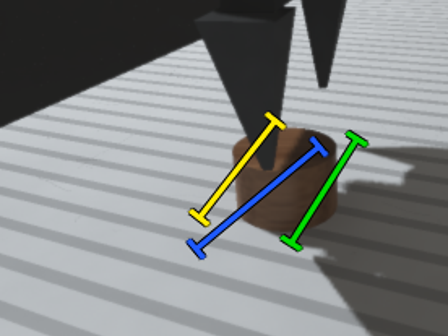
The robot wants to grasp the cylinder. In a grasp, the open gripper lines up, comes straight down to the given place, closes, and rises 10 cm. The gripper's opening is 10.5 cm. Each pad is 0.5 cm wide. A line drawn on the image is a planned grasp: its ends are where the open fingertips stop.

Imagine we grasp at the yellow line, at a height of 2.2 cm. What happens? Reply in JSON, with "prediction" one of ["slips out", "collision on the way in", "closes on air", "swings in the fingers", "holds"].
{"prediction": "slips out"}
